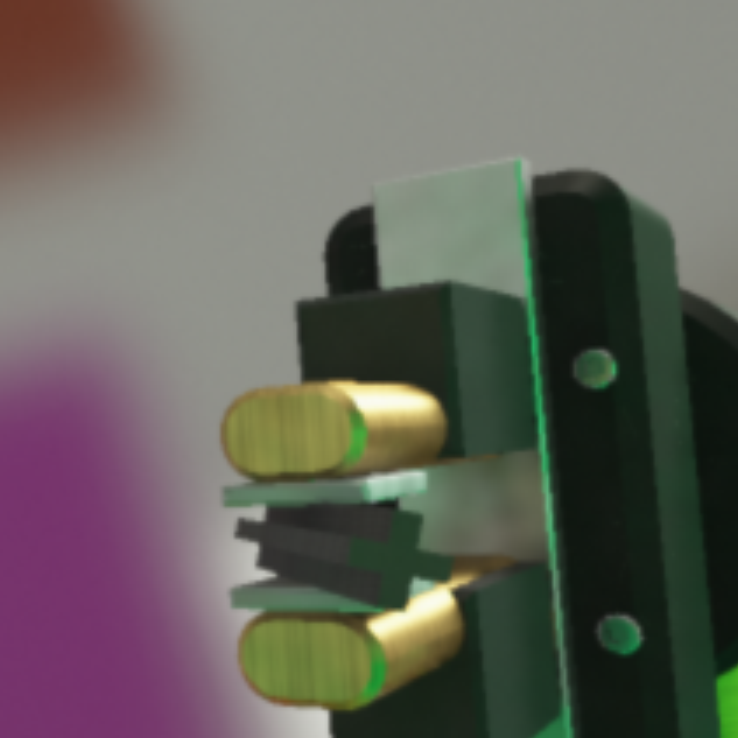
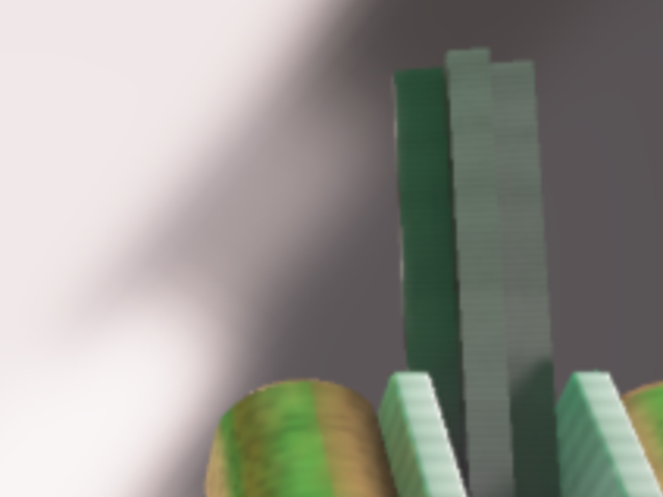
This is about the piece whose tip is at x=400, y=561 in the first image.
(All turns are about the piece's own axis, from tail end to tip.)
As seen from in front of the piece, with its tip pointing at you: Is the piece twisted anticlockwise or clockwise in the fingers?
clockwise

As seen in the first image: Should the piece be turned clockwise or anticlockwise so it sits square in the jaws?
anticlockwise
